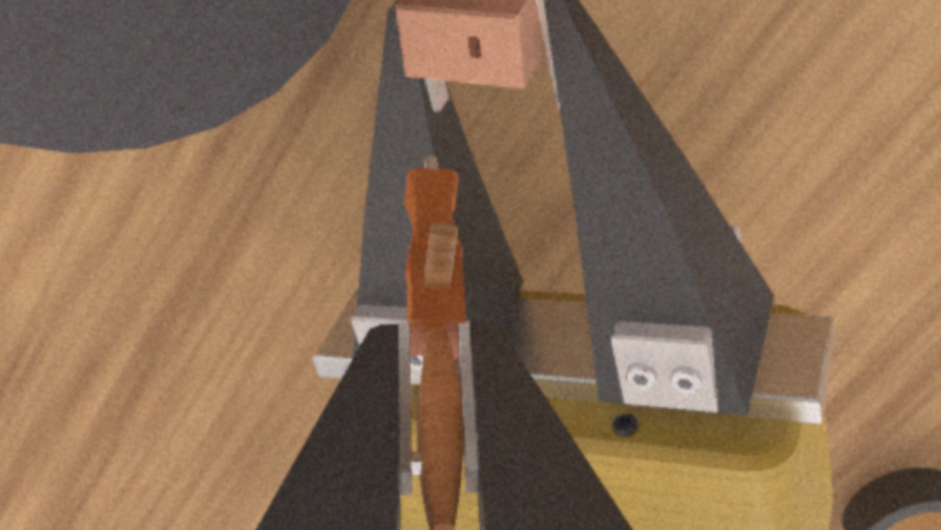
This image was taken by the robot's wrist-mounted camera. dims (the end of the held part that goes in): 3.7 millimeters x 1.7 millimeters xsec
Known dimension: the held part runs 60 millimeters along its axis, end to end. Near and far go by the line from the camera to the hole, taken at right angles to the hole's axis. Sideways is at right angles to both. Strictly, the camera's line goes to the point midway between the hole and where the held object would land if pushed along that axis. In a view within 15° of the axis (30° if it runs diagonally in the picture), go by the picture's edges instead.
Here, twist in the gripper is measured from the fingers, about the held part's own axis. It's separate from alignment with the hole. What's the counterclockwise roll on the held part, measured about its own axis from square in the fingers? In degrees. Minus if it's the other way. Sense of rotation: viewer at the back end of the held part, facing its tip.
-6

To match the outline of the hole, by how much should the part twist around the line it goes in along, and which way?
Anticlockwise, 12°.

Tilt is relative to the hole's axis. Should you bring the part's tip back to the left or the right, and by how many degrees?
The right, 20°

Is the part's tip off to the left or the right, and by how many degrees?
The left, 20°

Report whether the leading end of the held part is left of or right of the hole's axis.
Right
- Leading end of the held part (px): (430, 165)
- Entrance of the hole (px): (474, 47)
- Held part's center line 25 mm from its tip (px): (434, 291)
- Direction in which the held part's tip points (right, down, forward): [-0.02, -0.64, 0.77]
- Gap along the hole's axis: 31.1 mm
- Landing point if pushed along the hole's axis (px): (497, 53)
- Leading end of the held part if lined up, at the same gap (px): (404, 158)
